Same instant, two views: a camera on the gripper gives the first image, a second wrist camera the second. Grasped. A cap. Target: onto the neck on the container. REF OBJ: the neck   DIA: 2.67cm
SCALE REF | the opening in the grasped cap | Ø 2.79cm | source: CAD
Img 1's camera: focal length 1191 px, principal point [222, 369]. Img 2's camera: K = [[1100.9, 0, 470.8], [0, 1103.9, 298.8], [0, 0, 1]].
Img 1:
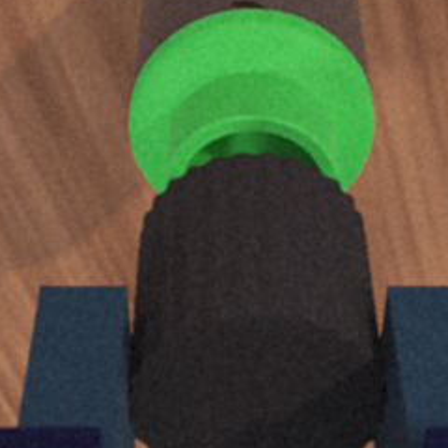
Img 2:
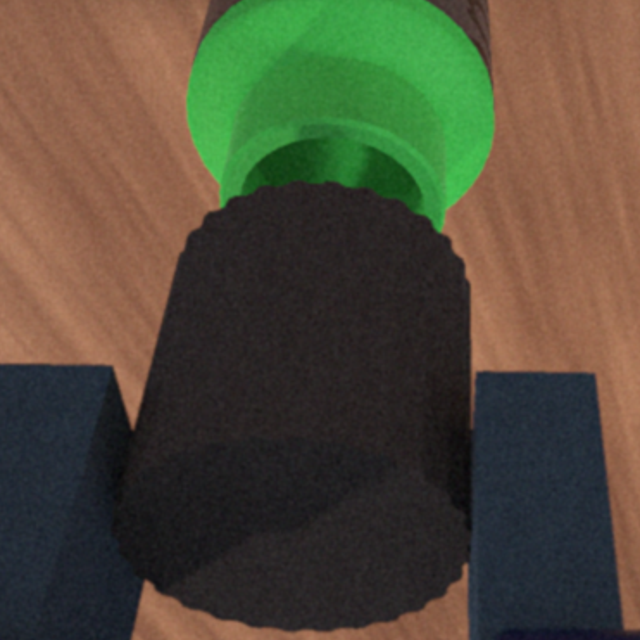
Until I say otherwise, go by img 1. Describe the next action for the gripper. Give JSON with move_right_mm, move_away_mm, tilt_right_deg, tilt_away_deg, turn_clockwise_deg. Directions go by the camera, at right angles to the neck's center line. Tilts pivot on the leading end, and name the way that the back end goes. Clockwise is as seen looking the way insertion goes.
{"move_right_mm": 0.0, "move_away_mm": 0.4, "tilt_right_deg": -1, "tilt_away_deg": -1, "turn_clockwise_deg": 0}

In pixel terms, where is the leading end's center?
[252, 245]

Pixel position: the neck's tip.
[251, 192]

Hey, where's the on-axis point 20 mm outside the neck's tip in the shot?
[252, 278]

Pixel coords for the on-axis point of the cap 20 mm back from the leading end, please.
[255, 343]

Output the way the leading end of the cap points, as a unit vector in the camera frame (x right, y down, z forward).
[0.00, -0.71, 0.71]

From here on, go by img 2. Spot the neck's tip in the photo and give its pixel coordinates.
[333, 211]

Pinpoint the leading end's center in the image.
[325, 293]

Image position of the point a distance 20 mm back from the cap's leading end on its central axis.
[307, 439]

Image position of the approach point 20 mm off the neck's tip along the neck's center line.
[320, 337]

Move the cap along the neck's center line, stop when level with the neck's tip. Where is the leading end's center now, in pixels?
[333, 213]

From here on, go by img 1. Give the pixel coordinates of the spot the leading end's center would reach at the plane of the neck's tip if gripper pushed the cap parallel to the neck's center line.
[252, 190]

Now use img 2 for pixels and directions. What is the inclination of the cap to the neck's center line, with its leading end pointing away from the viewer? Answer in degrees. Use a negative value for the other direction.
1
